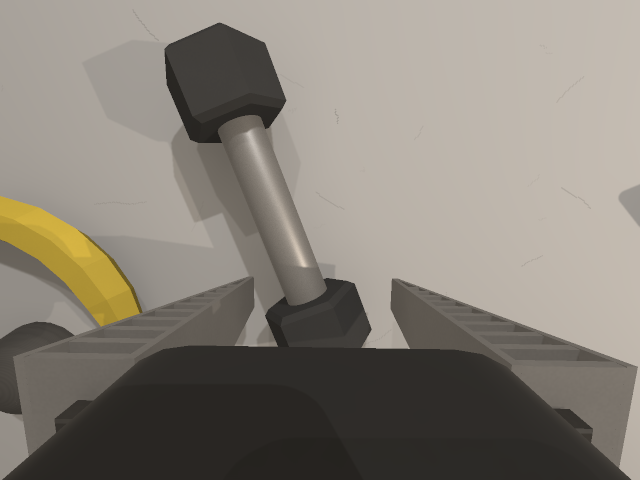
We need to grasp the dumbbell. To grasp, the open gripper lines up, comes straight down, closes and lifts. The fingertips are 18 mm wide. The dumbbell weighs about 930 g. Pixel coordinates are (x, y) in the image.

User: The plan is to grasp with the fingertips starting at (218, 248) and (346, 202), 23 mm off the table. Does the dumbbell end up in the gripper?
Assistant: Yes
